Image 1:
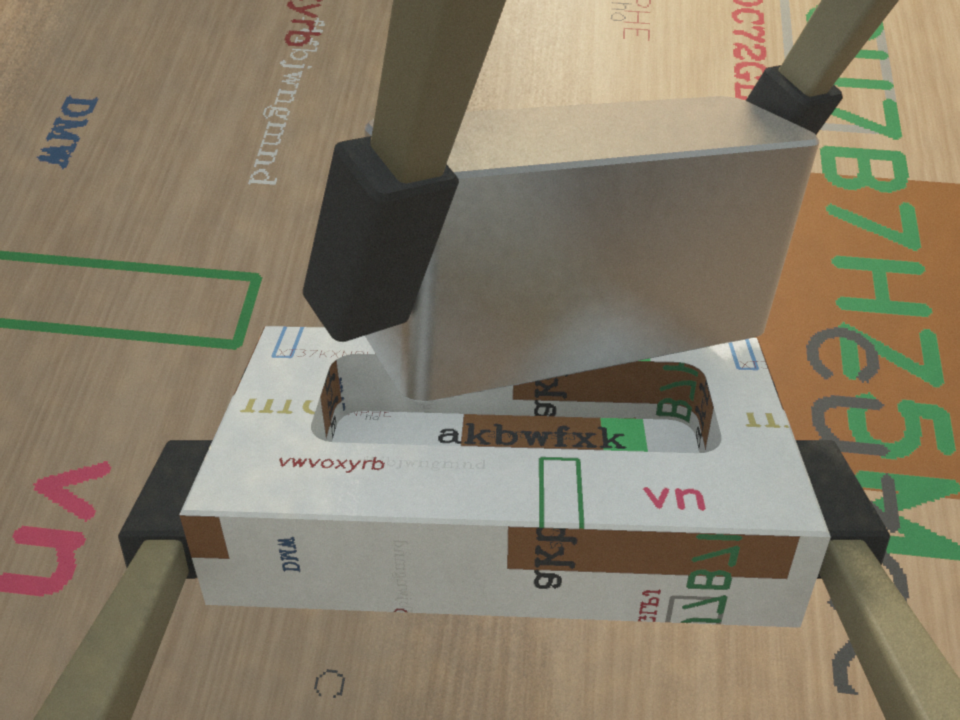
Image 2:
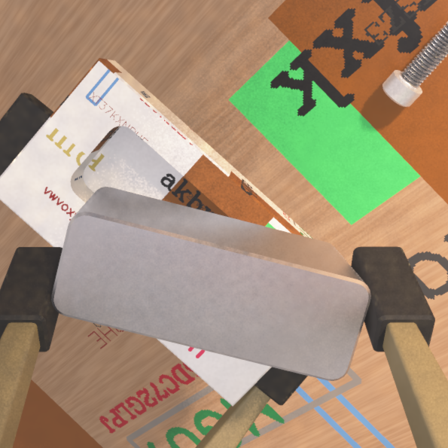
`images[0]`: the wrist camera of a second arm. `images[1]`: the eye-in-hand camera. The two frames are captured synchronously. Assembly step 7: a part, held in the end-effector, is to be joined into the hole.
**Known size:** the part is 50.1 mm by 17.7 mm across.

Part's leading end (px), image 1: (570, 332)
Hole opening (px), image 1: (515, 399)
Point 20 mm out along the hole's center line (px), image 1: (518, 265)
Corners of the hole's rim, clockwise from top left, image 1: (333, 353), (702, 362), (726, 454), (305, 441)
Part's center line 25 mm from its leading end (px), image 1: (600, 138)
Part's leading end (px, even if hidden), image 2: (207, 256)
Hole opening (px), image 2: (180, 231)
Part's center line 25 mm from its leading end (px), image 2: (211, 296)
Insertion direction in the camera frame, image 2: [0.10, -0.14, 0.99]
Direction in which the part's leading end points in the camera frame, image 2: [0.00, -0.14, 0.99]
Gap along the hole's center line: 9.3 mm
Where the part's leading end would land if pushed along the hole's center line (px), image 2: (211, 245)
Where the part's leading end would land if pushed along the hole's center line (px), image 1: (566, 390)

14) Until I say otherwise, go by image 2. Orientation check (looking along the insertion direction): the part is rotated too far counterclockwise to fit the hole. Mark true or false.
True

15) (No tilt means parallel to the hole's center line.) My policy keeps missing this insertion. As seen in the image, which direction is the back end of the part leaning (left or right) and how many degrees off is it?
Right, 6 degrees

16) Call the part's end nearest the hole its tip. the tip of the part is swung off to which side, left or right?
left

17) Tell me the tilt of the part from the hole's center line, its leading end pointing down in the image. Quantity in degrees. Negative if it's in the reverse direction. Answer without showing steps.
0

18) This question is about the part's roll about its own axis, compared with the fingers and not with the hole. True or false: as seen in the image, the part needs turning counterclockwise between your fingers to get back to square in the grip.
True

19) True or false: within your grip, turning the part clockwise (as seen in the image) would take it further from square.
True

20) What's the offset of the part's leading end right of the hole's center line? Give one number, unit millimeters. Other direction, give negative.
+6.5

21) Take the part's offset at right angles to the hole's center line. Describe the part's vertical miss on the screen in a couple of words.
Too far down

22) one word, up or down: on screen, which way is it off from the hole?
down

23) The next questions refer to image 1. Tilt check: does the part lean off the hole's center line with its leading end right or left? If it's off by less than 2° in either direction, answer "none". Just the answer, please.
Left

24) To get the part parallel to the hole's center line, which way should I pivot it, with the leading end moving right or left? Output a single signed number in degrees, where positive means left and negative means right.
-4
